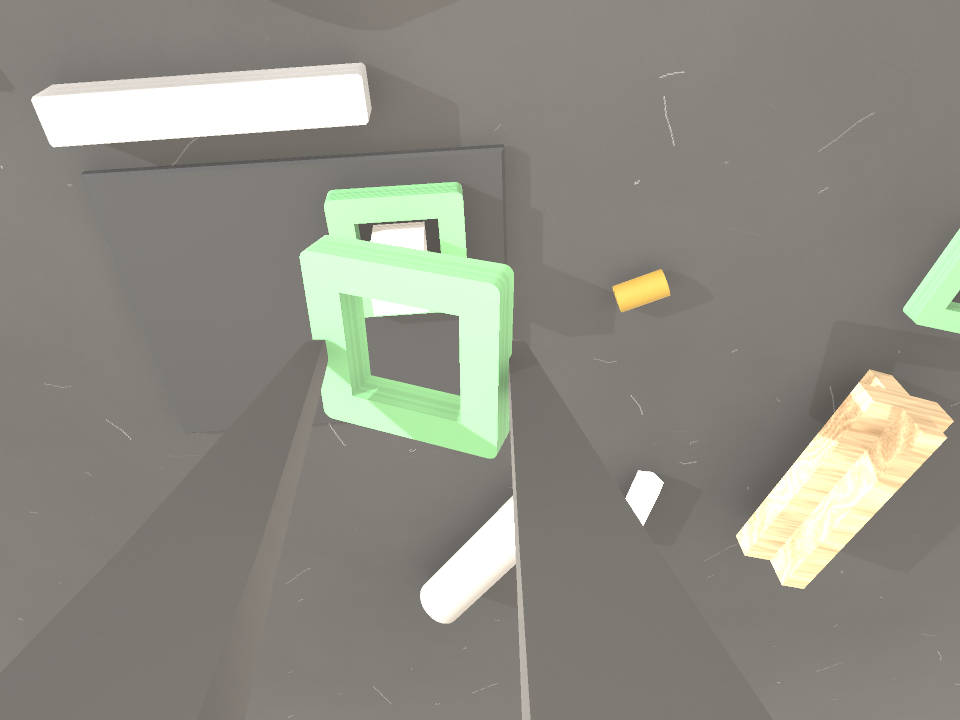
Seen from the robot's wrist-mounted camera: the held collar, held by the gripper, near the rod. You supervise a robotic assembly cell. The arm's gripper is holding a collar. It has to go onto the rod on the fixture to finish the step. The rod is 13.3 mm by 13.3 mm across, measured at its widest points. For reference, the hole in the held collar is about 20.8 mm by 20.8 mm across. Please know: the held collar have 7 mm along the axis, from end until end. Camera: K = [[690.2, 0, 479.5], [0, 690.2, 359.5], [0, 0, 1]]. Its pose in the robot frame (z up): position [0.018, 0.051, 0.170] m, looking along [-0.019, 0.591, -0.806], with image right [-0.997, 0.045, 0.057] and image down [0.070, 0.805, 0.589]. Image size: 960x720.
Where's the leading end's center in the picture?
(419, 338)
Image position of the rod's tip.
(398, 290)
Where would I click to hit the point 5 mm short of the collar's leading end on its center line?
(406, 353)
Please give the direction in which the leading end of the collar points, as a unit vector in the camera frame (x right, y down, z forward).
[0.36, -0.52, 0.77]
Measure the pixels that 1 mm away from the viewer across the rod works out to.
3.6
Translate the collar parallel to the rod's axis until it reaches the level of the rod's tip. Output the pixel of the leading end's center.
(421, 226)
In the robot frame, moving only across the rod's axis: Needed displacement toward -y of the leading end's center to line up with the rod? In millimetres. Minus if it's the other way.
-15.9
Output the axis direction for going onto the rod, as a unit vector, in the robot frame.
[0.00, 0.00, -1.00]
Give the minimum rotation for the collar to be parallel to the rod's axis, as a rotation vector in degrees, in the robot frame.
[-3, -24, 0]
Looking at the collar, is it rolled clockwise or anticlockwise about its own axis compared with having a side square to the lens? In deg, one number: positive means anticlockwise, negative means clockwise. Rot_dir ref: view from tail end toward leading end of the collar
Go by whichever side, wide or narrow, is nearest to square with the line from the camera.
36
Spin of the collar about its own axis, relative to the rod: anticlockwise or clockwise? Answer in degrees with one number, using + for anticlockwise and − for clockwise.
-2
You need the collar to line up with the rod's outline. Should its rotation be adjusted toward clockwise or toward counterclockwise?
It should be adjusted toward counterclockwise.
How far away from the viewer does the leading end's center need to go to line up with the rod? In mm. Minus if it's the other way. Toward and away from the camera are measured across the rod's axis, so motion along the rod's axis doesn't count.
16.8
